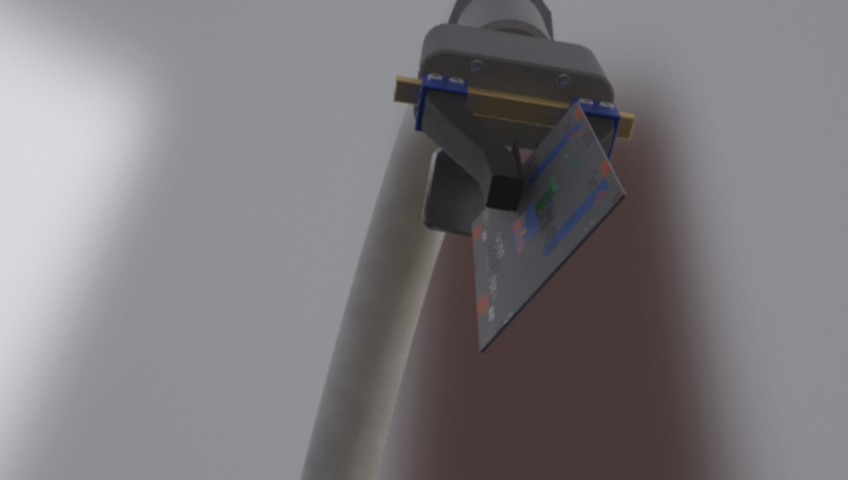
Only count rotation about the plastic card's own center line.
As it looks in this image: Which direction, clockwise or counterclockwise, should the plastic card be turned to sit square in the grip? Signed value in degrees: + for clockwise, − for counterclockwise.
-28

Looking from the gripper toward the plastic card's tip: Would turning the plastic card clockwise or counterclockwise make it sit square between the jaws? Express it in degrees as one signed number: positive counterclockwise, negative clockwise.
-28
